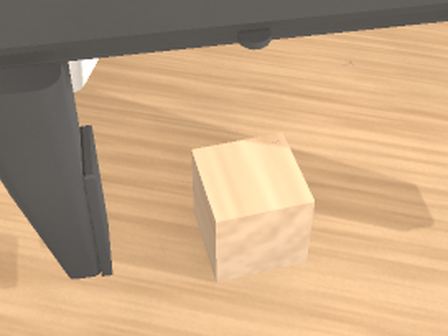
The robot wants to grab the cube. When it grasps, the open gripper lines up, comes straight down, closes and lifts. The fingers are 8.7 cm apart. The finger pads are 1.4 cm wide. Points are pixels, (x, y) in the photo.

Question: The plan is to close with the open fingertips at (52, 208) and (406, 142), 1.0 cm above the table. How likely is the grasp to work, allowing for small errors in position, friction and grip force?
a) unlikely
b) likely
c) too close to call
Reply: b
